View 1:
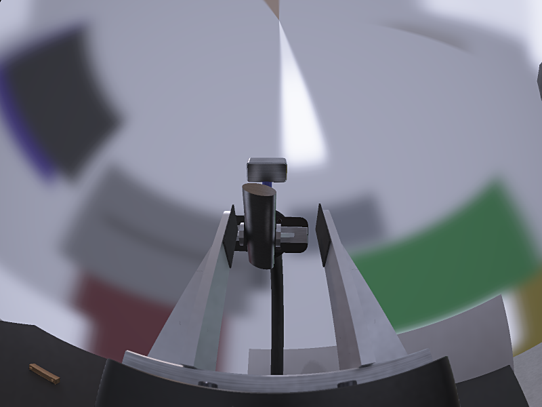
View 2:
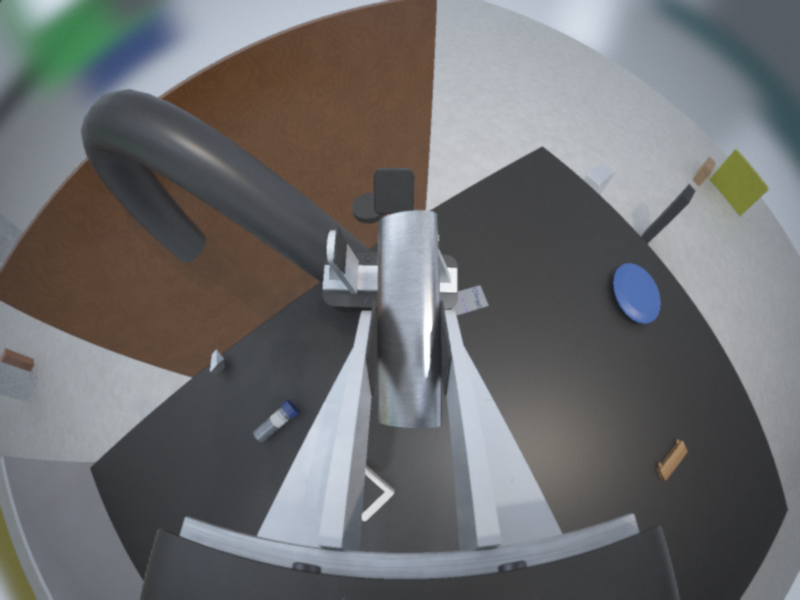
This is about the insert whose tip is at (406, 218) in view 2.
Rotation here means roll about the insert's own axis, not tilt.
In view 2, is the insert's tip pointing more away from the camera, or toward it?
away

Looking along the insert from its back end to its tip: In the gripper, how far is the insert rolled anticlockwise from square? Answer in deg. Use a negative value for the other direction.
22.3
